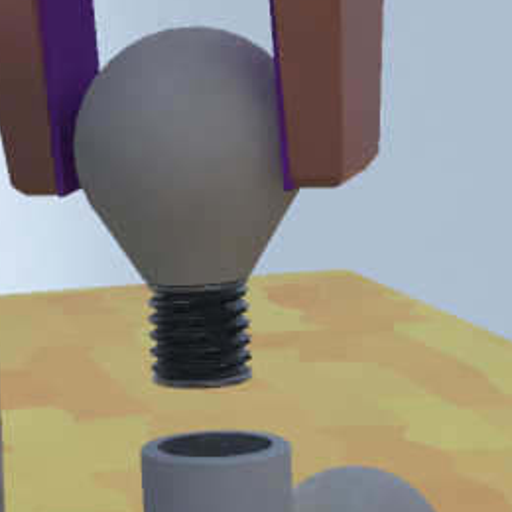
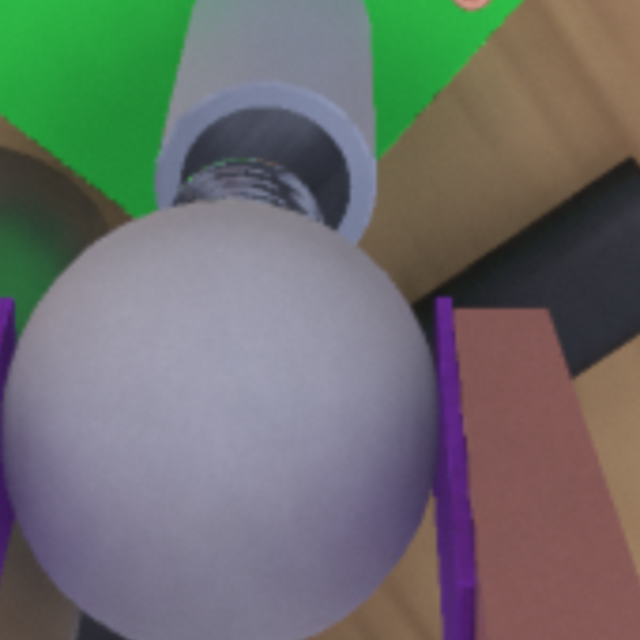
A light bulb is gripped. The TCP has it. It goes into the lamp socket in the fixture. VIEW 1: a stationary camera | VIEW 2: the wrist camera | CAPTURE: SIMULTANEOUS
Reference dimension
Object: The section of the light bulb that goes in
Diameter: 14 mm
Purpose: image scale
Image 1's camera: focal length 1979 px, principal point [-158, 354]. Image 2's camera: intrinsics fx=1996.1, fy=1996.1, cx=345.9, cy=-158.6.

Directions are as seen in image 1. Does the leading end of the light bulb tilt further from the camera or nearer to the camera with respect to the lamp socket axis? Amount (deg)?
0°
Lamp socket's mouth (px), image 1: [214, 444]
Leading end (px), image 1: [201, 380]
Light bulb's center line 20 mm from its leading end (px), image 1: [194, 233]
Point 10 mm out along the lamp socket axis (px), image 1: [211, 372]
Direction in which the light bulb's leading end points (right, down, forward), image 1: [0.08, 0.99, 0.15]
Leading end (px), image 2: [244, 229]
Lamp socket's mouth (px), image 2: [265, 187]
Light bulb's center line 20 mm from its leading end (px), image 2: [231, 340]
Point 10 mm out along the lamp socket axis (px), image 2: [260, 234]
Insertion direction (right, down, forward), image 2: [0.00, -0.24, 0.97]
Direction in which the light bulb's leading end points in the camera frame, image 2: [0.00, -0.24, 0.97]
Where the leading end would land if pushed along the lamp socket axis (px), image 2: [249, 187]
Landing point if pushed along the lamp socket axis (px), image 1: [204, 444]
